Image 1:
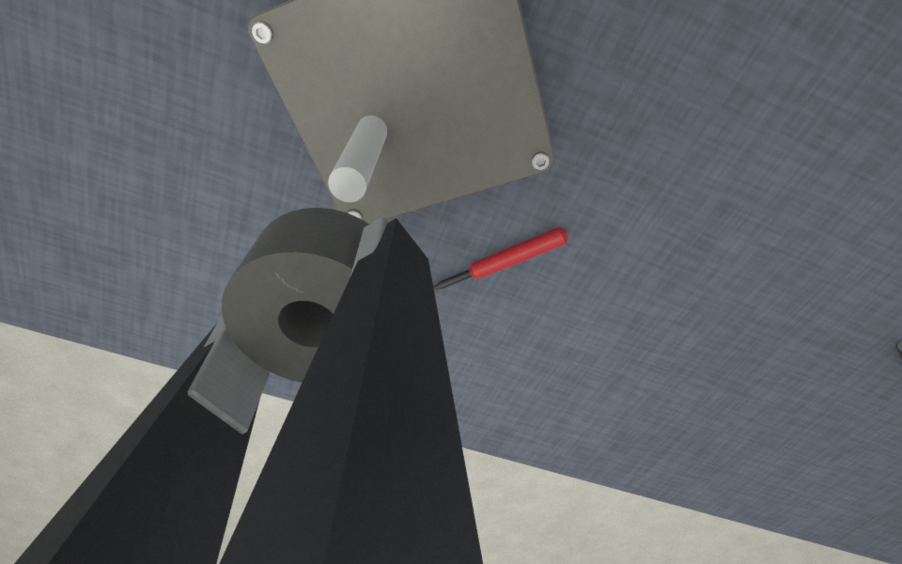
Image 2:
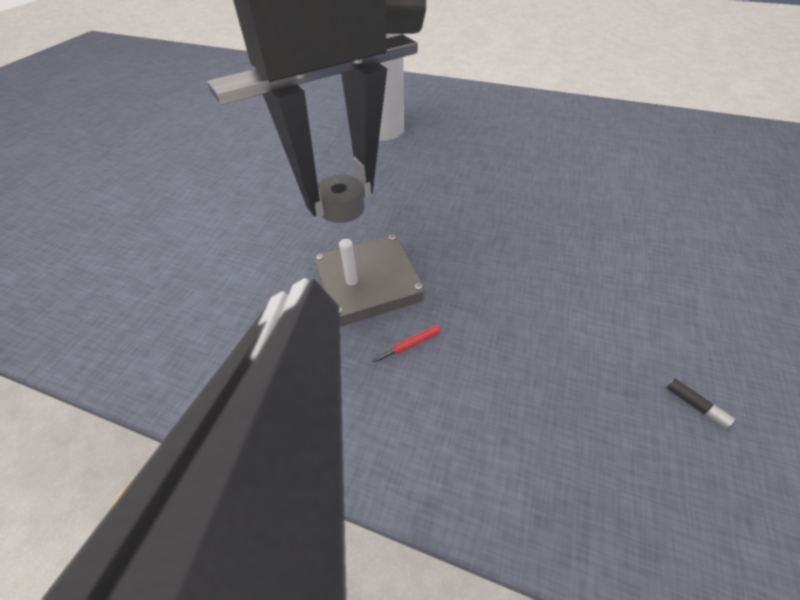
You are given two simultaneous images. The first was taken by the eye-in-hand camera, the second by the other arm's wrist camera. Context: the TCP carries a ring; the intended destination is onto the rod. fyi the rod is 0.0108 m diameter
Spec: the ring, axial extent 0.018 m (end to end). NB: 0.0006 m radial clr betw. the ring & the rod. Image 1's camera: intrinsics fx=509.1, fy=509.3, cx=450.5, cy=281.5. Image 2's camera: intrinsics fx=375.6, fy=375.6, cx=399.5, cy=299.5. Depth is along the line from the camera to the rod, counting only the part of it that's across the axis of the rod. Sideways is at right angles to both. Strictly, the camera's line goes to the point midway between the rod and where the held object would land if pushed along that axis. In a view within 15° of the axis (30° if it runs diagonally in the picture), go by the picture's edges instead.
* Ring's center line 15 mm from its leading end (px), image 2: (339, 191)
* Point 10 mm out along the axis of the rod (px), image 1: (340, 200)
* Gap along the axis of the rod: 38.9 mm
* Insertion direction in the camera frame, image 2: [0.01, 0.62, 0.78]
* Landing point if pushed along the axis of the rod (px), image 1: (358, 198)
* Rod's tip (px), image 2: (345, 243)
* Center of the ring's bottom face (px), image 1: (328, 274)

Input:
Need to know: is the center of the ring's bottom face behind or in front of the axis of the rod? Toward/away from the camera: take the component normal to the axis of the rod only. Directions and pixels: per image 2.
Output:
In front

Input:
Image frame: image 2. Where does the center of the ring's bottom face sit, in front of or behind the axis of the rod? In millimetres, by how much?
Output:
In front, 4.6 mm
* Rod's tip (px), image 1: (347, 185)
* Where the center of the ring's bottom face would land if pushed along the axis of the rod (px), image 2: (348, 246)
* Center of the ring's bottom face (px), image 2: (342, 208)

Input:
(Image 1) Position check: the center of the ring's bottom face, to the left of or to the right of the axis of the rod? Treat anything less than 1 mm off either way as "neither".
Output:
Right

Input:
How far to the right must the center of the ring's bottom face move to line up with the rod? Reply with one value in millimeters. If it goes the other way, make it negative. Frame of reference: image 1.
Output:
-4.3
